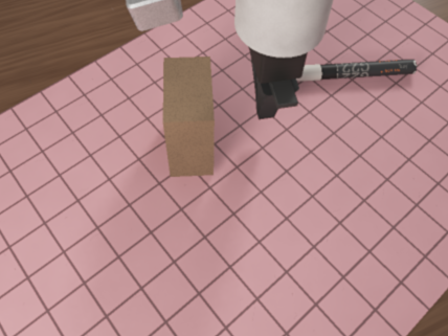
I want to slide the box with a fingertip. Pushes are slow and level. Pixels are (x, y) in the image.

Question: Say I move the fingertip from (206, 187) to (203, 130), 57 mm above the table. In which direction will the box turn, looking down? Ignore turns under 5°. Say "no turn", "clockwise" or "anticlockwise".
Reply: anticlockwise
